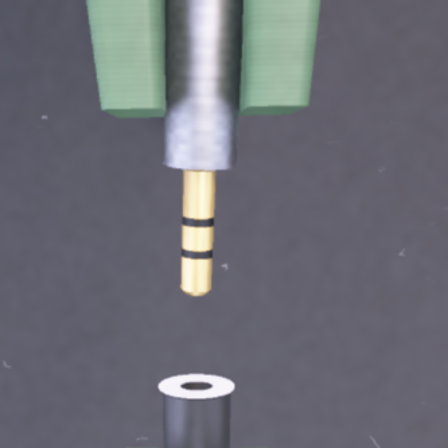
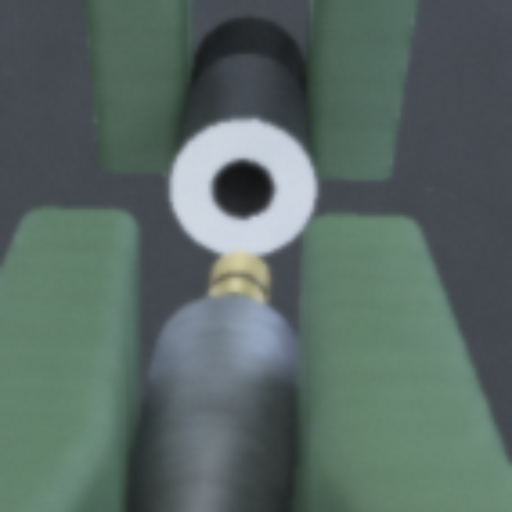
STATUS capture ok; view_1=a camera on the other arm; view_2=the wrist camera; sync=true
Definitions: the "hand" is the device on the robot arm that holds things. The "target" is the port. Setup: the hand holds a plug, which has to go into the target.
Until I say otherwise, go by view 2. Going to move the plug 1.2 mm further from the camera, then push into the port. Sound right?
No. That move goes the wrong way. Swing the plug's rear end 4° further from the camera, pivoting on its leading end. Shift the plug 1.2 mm nearer to the camera. Then guide it straight in.
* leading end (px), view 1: (195, 292)
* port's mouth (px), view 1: (196, 386)
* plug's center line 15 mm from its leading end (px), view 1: (200, 155)
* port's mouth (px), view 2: (243, 189)
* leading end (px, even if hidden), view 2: (240, 276)
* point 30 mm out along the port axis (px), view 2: (232, 402)
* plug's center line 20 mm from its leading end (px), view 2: (221, 408)
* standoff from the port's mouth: 11.1 mm
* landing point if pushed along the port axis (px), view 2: (243, 207)
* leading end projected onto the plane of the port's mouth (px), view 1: (196, 383)
